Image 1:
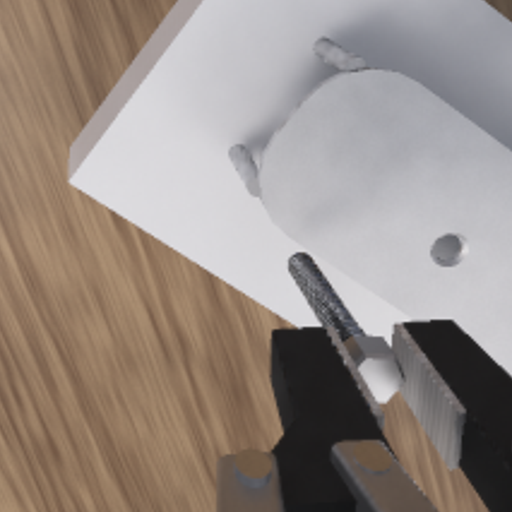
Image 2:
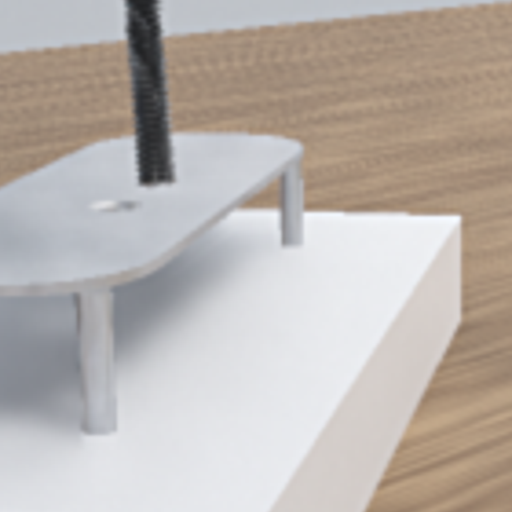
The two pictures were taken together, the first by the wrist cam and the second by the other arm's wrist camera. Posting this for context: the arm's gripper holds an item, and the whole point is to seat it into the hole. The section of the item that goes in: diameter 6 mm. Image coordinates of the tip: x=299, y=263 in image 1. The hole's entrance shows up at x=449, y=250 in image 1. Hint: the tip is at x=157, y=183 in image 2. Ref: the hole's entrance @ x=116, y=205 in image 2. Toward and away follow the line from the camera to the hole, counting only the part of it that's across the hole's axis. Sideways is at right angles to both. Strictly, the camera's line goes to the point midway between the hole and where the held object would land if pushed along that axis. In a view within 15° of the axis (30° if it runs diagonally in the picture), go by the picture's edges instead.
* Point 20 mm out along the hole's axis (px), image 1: x=500, y=299
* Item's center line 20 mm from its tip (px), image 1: x=334, y=316
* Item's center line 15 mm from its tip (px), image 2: x=148, y=83
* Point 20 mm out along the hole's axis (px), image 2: x=110, y=90
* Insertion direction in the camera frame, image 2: [0.01, 0.98, 0.22]
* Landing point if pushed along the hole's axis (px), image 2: x=160, y=258
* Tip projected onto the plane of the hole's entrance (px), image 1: x=284, y=237

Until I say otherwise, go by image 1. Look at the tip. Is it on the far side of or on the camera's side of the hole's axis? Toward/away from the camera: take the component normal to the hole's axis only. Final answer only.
Camera's side

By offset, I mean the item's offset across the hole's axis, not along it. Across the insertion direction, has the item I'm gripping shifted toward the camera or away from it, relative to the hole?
It has shifted toward the camera.

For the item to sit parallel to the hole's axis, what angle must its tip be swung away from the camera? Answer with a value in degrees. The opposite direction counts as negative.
-1.2

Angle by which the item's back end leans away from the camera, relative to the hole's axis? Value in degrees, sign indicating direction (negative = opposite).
-1.2

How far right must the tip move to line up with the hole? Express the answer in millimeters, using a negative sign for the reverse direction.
28

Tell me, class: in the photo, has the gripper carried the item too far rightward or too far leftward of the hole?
It has carried it too far leftward.

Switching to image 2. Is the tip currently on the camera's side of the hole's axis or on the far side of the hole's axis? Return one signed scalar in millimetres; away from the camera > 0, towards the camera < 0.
-39

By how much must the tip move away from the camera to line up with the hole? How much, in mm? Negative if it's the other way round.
39
